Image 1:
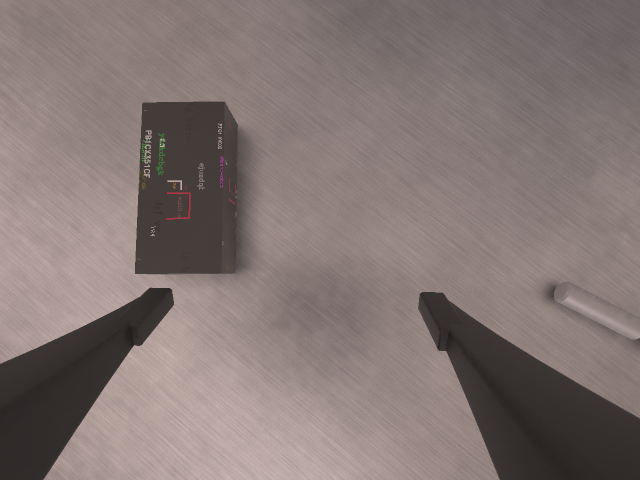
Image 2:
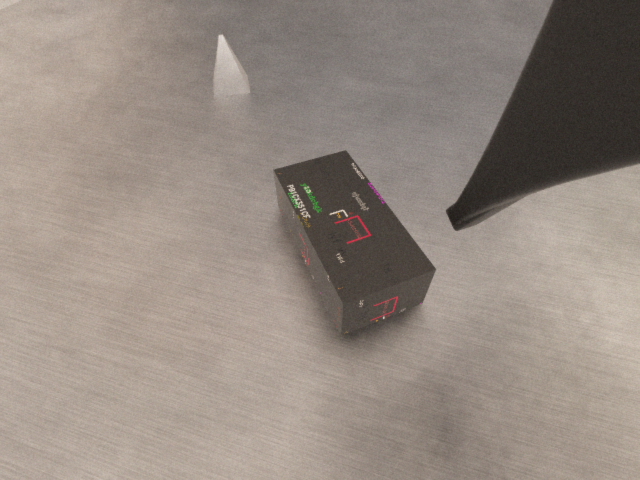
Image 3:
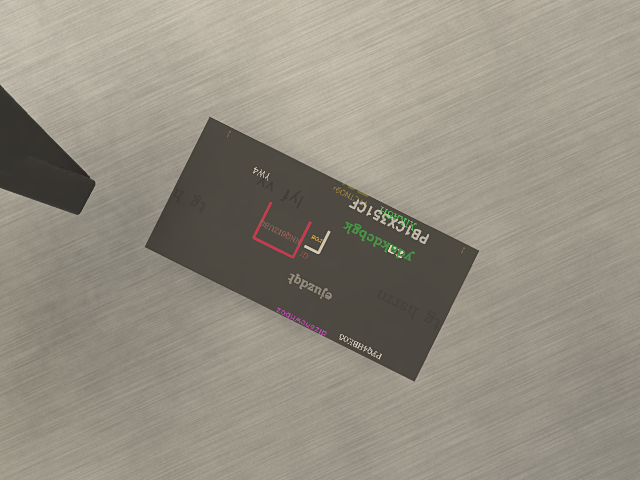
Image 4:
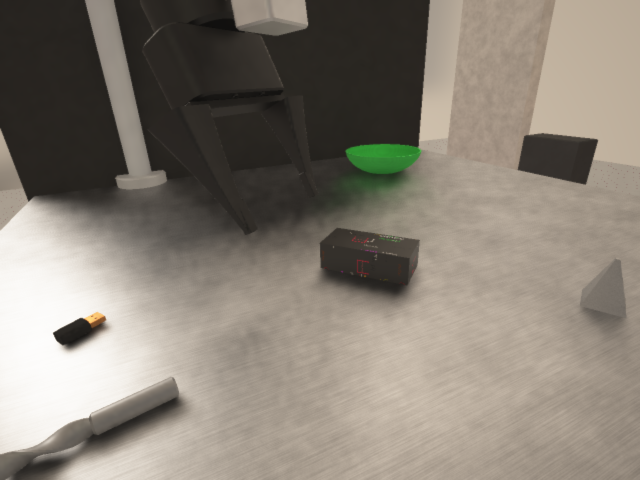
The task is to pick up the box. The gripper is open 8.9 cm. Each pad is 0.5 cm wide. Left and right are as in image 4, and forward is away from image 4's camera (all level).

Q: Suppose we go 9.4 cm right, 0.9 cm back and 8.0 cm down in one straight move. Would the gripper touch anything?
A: Yes
